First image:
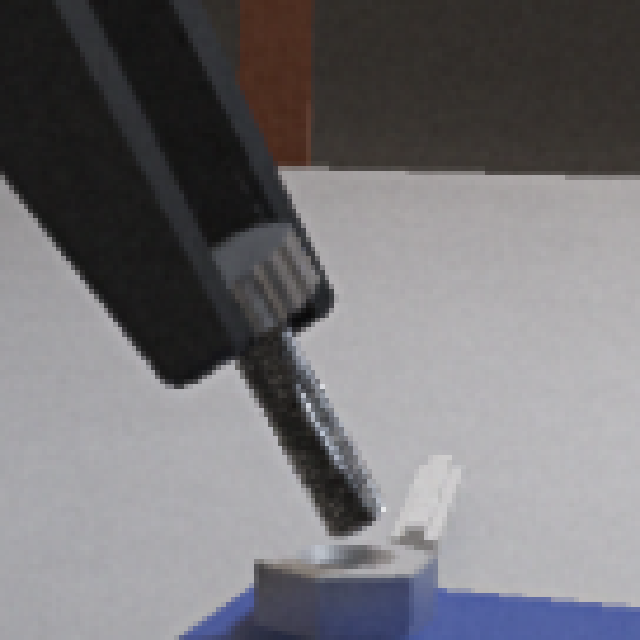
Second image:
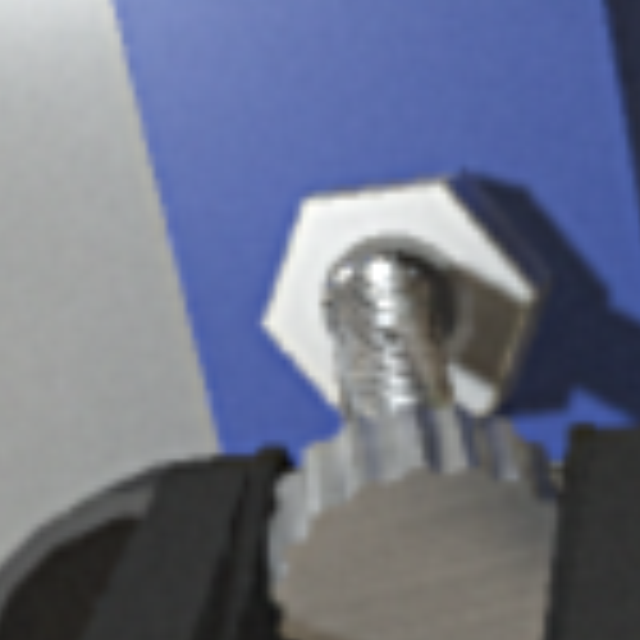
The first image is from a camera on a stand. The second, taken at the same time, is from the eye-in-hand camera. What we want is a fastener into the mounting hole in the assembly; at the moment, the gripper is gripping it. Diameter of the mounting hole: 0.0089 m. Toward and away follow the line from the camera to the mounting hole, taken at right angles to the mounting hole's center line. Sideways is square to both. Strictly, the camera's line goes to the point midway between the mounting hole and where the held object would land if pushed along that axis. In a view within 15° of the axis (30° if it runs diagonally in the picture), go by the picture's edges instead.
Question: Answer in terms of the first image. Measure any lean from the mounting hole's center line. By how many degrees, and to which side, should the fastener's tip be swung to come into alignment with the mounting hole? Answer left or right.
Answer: 29 degrees, left
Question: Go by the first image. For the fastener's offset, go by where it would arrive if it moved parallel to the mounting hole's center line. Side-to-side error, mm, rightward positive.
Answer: 1.4 mm
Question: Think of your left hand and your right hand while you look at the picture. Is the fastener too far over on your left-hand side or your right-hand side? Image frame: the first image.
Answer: It's too far over on the right-hand side.
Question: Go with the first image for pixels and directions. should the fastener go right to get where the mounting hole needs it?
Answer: no
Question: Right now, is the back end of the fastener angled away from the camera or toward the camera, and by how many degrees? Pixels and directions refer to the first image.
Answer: Toward the camera, 9 degrees
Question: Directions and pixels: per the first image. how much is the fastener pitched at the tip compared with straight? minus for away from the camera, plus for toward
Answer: -9°
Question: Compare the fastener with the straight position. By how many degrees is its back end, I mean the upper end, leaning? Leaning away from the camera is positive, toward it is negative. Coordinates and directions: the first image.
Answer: -9°
